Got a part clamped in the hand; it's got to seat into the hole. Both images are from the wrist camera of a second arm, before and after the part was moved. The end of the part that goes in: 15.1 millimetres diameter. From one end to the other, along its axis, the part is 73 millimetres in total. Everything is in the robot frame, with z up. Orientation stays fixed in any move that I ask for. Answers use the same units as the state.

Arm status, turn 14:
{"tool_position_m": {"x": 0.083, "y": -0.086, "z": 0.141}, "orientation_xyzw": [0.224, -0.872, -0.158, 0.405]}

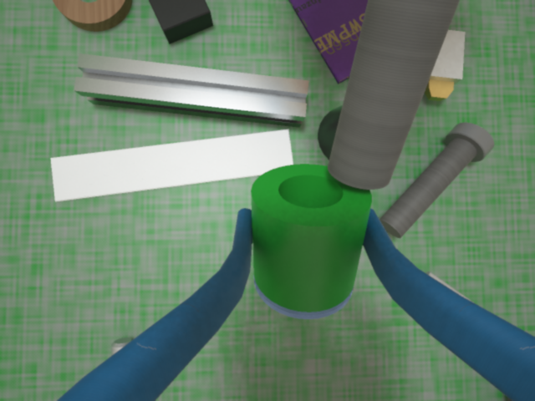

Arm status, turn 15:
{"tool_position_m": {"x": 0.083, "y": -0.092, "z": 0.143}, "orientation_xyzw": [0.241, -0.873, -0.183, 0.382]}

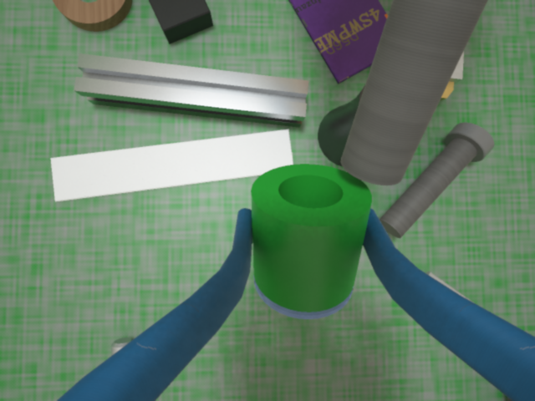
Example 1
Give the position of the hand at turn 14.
{"x": 0.083, "y": -0.086, "z": 0.141}
